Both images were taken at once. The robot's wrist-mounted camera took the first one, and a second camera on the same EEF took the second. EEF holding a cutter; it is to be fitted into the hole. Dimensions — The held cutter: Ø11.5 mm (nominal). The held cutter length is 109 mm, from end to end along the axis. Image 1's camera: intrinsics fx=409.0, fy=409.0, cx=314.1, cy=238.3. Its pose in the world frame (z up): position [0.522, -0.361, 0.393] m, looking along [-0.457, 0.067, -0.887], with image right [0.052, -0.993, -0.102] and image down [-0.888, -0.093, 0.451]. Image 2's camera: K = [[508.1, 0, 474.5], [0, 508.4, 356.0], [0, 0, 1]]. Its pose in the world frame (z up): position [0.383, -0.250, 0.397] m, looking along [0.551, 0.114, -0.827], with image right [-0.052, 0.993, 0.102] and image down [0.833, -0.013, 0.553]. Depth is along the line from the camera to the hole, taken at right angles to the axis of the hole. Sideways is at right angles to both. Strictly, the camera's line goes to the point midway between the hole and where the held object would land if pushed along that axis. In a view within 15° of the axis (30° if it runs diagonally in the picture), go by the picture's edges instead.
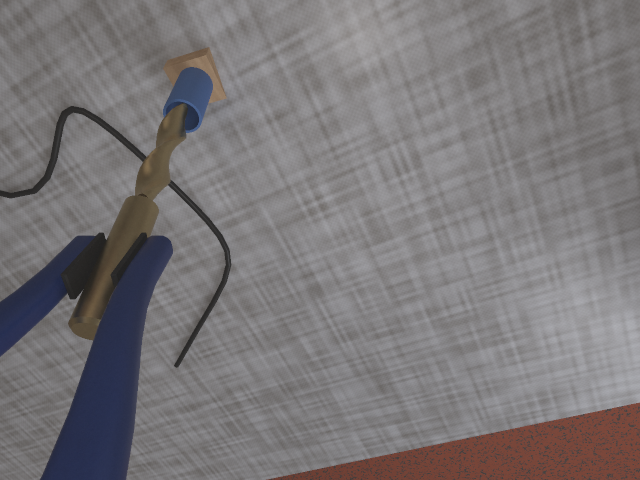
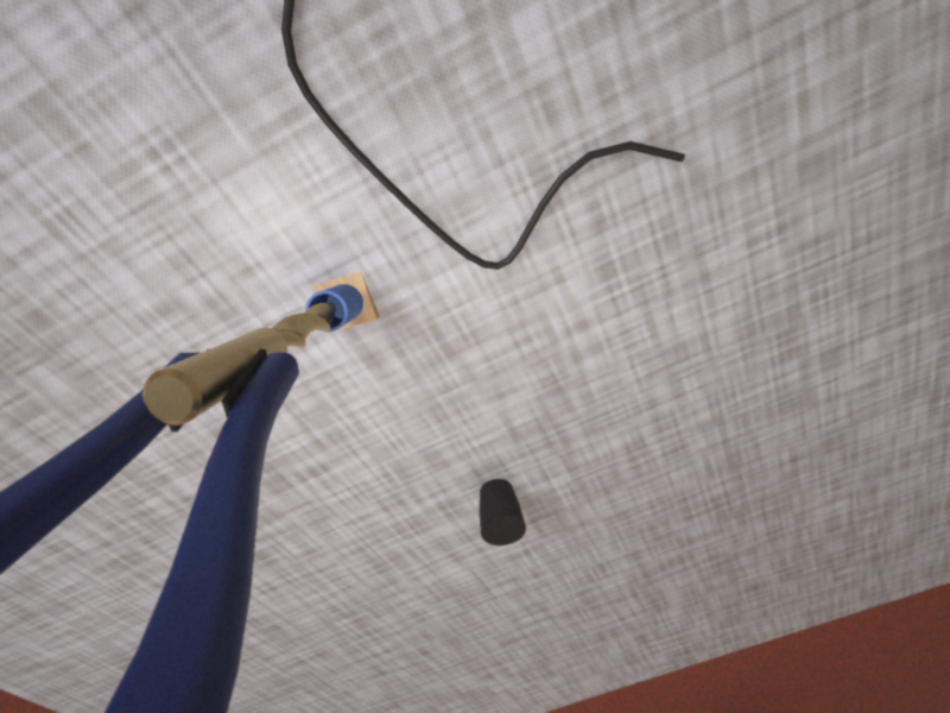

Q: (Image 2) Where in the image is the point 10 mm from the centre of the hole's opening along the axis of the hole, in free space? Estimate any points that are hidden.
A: (318, 315)
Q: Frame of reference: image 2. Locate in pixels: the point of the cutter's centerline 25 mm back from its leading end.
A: (307, 326)
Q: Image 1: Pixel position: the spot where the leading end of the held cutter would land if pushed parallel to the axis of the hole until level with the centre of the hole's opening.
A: (180, 113)
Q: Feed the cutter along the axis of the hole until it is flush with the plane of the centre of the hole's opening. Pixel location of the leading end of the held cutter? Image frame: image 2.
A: (327, 315)
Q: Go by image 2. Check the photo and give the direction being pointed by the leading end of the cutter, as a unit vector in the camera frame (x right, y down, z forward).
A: [0.00, -0.23, 0.97]
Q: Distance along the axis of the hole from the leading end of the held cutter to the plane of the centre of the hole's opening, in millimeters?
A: 0.2 mm
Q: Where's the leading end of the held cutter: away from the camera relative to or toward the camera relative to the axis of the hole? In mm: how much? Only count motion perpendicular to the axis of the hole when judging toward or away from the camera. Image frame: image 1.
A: 1.2 mm toward
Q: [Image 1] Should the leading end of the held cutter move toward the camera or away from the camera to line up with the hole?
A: away
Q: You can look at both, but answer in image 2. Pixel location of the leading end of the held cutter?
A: (327, 315)
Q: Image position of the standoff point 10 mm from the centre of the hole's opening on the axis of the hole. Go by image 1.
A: (177, 129)
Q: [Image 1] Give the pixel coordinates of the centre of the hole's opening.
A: (182, 116)
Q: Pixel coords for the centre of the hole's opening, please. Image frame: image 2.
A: (326, 311)
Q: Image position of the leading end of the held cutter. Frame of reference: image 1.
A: (180, 113)
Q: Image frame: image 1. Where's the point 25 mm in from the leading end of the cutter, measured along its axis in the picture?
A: (167, 146)
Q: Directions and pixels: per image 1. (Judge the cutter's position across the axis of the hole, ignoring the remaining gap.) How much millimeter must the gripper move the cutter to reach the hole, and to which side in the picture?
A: 1.1 mm to the right
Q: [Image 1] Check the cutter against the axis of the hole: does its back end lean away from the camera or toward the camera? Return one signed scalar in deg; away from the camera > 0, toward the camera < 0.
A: 0
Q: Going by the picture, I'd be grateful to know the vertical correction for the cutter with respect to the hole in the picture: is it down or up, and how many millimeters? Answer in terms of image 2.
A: Up, 1.6 mm
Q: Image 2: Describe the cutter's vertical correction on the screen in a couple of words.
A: Move it up
